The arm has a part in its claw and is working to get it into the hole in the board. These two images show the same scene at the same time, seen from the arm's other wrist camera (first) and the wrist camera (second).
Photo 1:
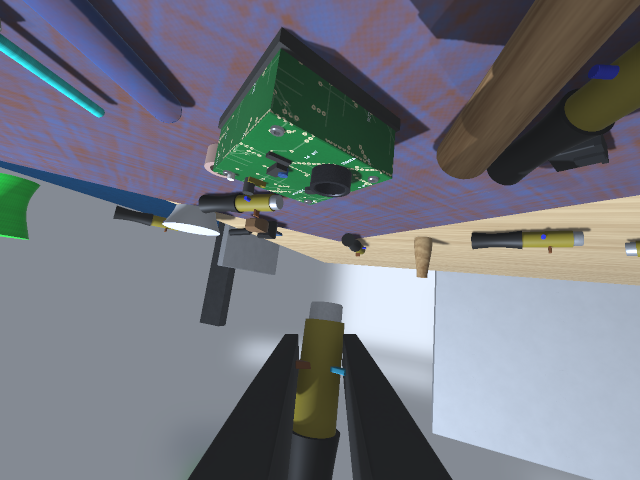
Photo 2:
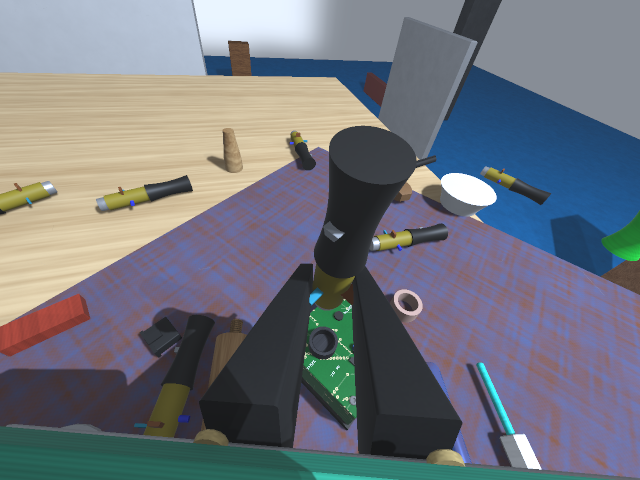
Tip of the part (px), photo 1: [326, 303]
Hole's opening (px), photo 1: [329, 189]
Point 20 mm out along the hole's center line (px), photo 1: [324, 237]
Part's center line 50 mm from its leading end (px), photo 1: [309, 466]
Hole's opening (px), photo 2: [323, 340]
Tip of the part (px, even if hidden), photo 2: [326, 297]
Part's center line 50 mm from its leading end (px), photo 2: [345, 237]
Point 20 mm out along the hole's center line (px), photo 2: [327, 325]
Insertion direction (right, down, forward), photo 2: [-0.10, 0.68, 0.73]
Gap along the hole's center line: 45.3 mm
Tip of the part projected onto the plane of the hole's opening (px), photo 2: [317, 337]
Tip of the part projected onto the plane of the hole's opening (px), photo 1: [338, 191]

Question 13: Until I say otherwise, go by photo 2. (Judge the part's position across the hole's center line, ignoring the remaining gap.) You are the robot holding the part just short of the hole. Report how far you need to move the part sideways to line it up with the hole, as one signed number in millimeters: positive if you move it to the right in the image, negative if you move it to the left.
+3.9 mm

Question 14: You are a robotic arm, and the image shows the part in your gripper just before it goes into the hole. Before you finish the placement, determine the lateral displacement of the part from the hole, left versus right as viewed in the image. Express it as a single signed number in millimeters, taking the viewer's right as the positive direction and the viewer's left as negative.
-3.9 mm

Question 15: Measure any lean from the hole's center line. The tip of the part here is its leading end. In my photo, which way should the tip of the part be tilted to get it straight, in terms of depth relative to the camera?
Toward the camera

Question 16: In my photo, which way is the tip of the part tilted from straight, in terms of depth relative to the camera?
Away from the camera

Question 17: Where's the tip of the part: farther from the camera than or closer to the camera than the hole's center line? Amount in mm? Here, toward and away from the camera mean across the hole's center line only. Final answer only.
Farther, 0.5 mm
